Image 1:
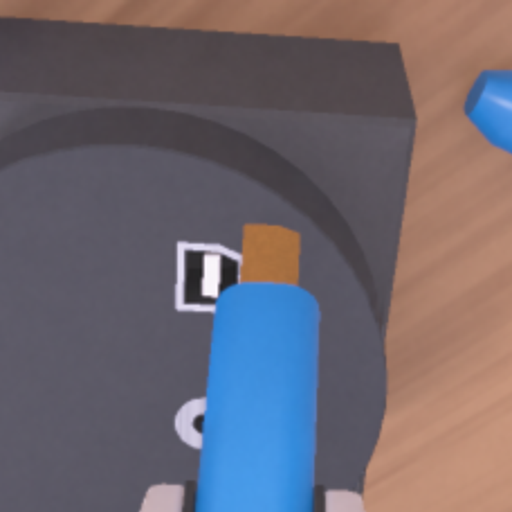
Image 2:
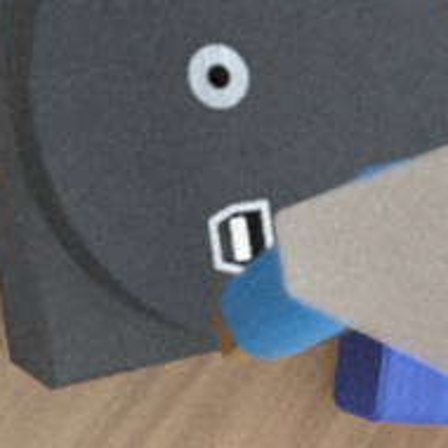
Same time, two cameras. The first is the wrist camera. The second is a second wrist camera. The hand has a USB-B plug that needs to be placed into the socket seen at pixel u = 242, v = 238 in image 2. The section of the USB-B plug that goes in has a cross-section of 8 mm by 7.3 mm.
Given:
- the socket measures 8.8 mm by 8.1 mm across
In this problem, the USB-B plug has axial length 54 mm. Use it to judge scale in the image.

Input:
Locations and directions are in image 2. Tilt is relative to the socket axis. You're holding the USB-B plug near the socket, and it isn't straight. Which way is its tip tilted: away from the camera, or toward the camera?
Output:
away
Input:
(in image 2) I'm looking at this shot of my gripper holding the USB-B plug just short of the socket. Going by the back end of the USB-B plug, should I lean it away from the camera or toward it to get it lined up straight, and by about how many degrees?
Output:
Away from the camera, 5°
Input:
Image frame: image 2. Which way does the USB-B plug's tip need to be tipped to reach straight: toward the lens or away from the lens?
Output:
Toward the lens, by 5°.
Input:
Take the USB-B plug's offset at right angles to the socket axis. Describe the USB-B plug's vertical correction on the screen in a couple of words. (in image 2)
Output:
Move it up
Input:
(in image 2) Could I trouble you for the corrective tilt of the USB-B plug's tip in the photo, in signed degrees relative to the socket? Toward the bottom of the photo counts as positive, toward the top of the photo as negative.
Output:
-18°
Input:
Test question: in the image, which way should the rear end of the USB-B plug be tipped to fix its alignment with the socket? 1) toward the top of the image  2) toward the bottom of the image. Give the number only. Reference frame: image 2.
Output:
2
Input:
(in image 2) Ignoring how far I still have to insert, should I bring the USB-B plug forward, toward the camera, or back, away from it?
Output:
I should bring it back.
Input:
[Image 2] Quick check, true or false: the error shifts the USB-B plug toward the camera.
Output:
True
